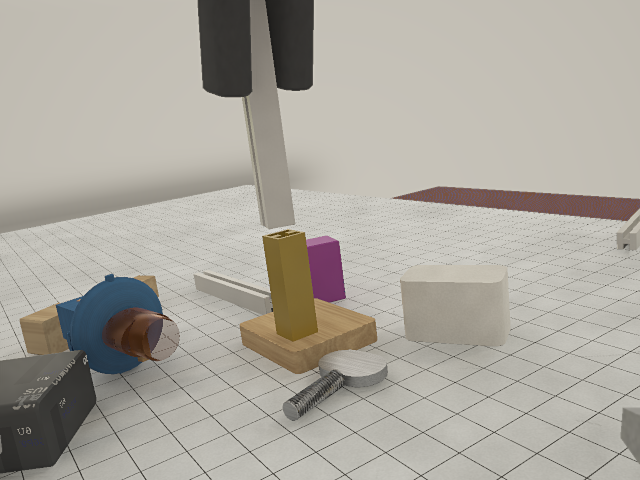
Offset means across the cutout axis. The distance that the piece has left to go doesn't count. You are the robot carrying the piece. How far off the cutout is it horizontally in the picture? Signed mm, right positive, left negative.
-1.7 mm
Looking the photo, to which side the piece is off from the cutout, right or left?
Left
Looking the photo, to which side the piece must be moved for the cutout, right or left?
Right
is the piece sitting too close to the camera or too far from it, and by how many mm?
too close to the camera, 26.5 mm
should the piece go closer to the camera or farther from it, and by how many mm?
farther from the camera, 26.5 mm
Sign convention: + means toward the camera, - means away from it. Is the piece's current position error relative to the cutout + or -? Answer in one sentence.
The error is +.
